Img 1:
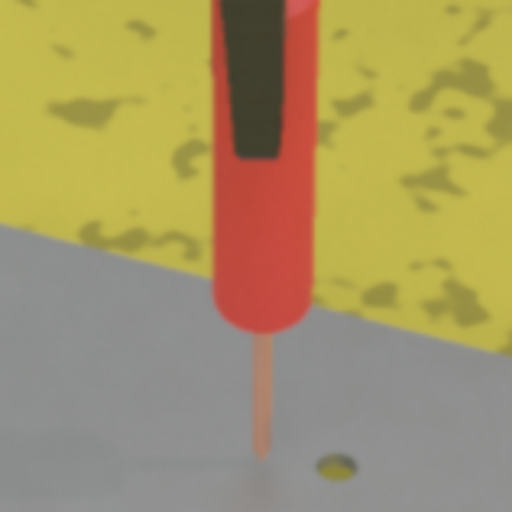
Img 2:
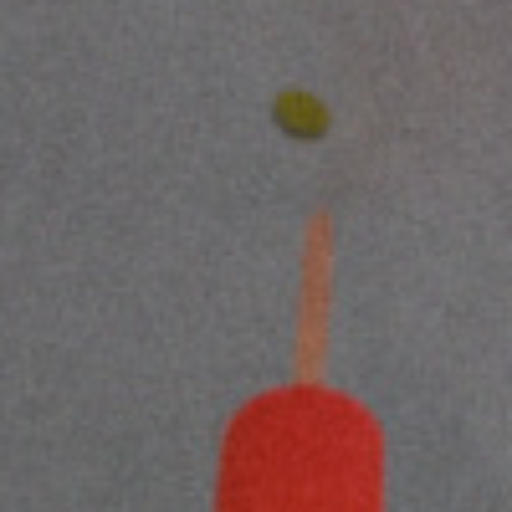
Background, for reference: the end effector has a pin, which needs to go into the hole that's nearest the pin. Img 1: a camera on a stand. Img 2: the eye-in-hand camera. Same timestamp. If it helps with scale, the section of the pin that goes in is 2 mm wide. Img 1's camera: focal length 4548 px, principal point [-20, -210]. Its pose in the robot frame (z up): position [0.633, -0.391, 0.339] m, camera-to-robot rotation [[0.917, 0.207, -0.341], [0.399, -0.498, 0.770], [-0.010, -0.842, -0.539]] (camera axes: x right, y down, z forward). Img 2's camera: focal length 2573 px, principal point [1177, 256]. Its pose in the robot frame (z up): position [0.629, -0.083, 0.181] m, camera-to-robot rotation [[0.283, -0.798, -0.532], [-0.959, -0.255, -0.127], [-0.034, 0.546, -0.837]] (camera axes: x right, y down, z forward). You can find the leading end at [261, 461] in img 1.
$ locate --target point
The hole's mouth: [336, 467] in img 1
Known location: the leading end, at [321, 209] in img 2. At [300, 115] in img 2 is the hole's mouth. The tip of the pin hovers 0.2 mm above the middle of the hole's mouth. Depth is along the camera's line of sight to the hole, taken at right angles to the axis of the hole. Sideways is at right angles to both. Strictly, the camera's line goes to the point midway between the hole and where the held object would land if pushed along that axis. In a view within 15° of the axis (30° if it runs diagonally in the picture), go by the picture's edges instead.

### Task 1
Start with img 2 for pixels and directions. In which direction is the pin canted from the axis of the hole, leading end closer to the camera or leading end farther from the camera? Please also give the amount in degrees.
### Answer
Farther, 9°
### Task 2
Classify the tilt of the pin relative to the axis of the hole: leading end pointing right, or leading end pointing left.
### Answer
Left
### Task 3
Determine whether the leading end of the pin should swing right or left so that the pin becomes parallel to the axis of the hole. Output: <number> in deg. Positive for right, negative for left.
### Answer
13
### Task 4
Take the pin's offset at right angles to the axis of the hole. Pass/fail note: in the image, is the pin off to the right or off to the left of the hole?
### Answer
Off to the right
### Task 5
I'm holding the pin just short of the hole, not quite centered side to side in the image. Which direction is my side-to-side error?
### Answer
Rightward.
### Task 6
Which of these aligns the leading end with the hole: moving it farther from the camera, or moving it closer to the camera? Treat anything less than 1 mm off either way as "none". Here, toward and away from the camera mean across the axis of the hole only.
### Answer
Closer
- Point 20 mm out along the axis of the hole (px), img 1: [342, 319]
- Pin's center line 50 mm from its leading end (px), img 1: [263, 174]
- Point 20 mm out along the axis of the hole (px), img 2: [204, 265]
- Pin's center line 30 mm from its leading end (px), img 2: [304, 444]
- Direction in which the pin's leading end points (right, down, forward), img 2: [-0.23, -0.53, 0.82]
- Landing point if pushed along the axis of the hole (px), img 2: [322, 207]
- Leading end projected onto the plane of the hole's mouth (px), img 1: [261, 462]
